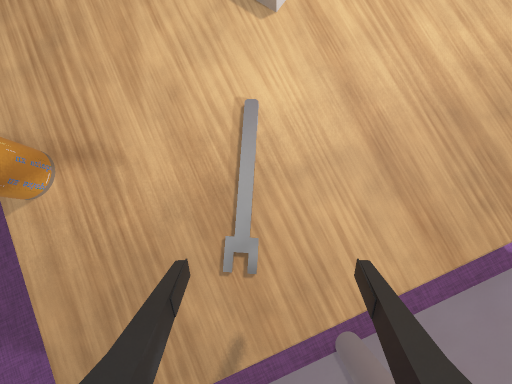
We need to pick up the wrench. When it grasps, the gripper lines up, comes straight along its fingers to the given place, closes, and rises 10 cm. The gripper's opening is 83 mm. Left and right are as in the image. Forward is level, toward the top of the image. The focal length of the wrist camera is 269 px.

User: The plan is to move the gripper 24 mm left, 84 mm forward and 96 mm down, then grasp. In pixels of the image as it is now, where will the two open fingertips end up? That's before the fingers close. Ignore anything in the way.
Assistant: (197, 158) and (289, 156)

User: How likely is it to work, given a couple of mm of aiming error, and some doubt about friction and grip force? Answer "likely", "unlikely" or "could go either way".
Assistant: unlikely

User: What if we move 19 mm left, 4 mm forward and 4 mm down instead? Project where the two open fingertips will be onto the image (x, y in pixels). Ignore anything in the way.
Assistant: (156, 258) and (314, 258)

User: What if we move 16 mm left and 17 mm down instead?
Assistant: (170, 263) and (316, 263)
